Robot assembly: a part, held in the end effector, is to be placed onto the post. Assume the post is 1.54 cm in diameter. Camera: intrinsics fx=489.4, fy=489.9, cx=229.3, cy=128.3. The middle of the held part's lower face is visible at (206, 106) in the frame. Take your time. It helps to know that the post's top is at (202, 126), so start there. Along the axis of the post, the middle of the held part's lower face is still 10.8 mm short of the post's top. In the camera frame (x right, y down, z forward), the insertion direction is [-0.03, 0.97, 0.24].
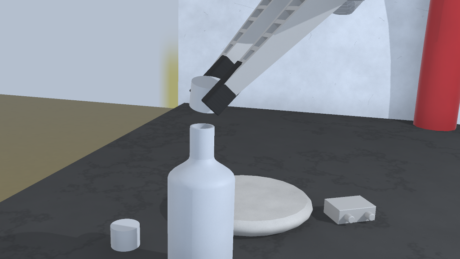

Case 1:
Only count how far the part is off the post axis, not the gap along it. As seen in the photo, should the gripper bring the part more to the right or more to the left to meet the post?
It should bring it more to the left.
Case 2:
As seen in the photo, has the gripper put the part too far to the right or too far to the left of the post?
It has put it too far to the right.
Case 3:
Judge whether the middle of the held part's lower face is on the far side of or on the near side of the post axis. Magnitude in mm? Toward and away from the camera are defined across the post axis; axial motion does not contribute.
Hard to tell from this view: somewhere between 3.0 mm to the far side and 15.0 mm to the far side. I'd look again from closer, or from another side.
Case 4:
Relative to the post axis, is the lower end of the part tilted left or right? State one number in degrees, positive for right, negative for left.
-5
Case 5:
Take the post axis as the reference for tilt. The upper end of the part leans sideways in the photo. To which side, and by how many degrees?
Right, 5°
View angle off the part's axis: 66°
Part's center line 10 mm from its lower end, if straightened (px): (206, 90)
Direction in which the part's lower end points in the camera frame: [-0.12, 0.89, 0.44]
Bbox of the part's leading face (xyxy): [189, 99, 223, 113]
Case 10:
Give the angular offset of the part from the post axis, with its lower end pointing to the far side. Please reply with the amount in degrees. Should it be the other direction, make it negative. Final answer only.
13
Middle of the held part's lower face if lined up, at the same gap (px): (202, 109)
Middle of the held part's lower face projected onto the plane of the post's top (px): (205, 122)
